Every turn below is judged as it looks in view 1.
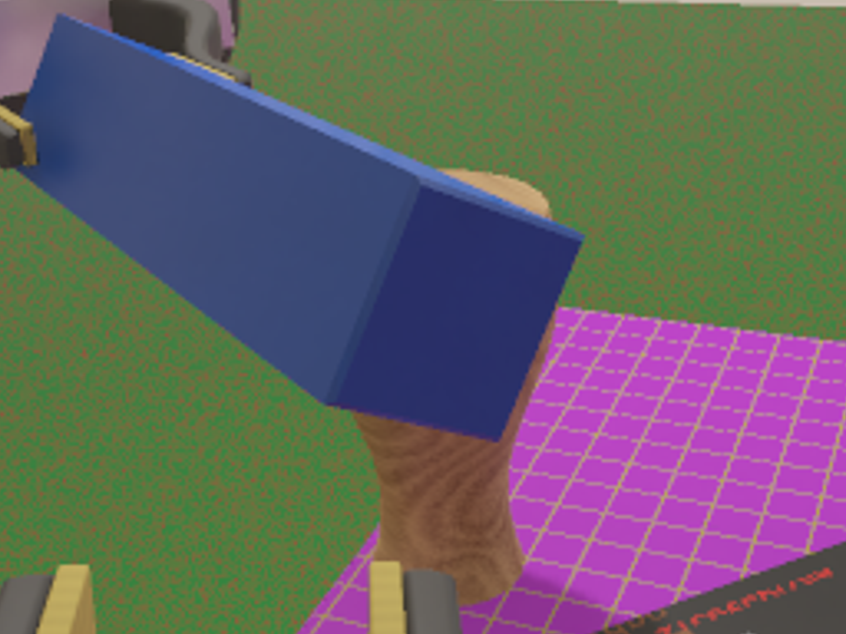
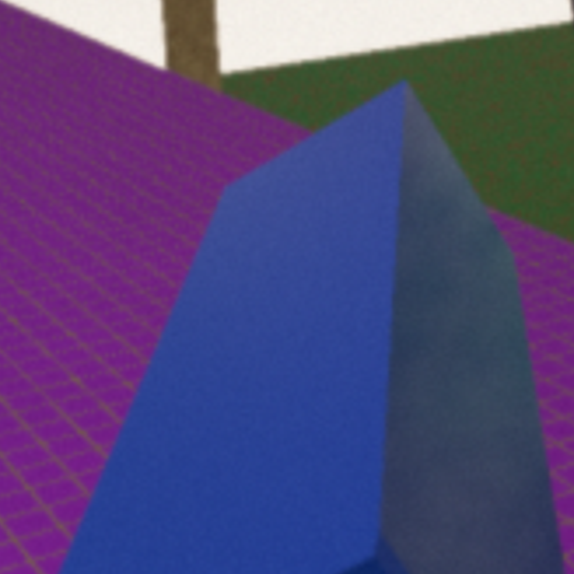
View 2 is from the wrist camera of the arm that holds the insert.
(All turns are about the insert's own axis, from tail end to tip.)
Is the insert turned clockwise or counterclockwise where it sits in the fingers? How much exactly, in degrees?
30° clockwise
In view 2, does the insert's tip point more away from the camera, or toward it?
away
